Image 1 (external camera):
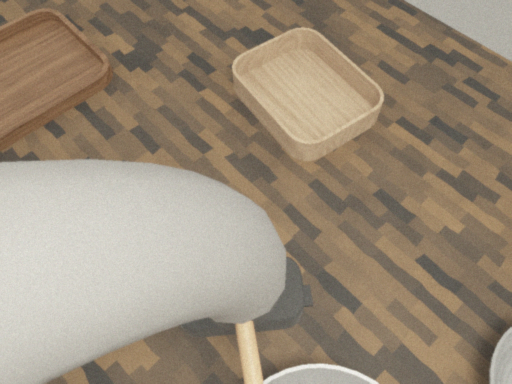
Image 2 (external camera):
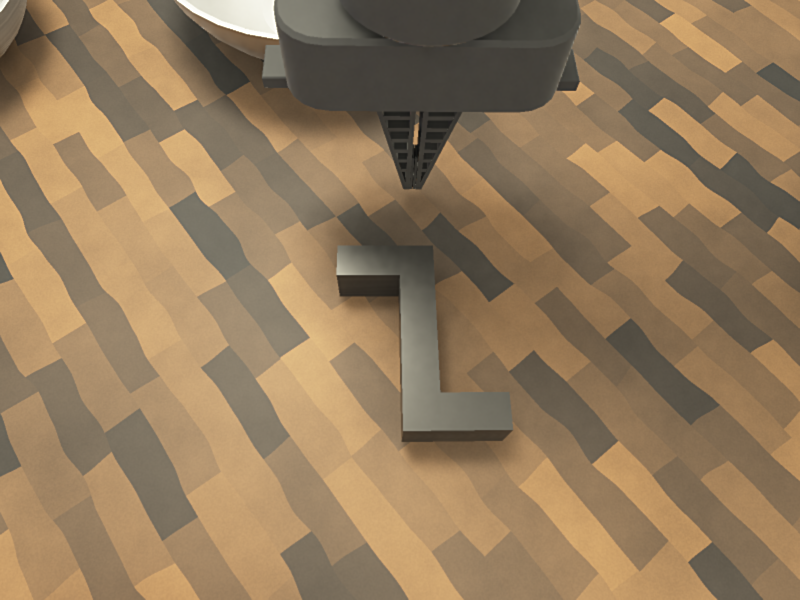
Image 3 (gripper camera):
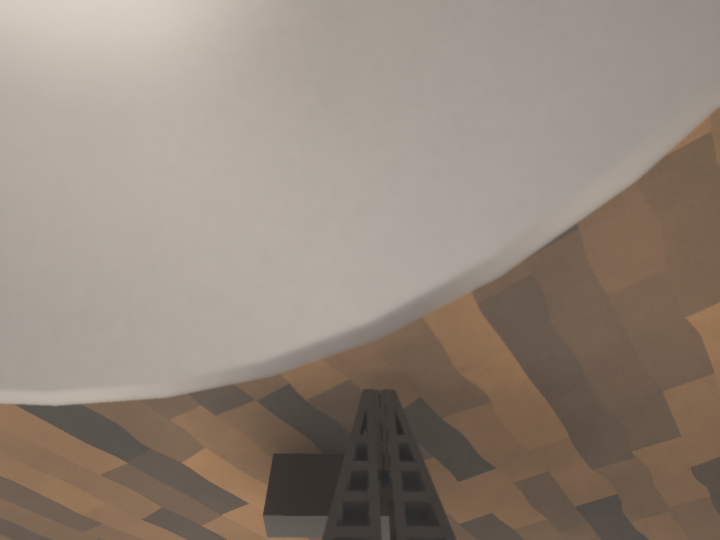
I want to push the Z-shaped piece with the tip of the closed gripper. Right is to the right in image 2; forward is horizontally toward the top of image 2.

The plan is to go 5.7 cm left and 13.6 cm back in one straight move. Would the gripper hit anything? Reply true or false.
true
